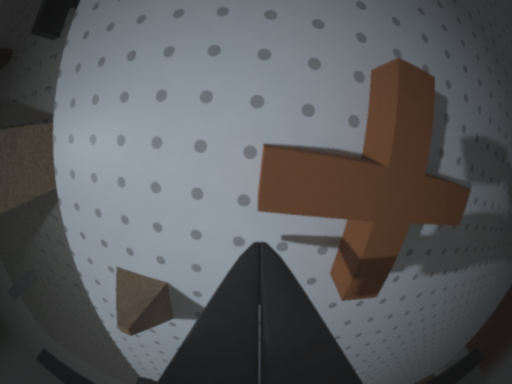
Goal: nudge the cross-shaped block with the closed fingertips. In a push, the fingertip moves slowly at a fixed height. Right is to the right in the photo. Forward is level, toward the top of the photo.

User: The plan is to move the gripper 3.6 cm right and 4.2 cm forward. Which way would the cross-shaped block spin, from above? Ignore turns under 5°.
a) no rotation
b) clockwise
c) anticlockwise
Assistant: b
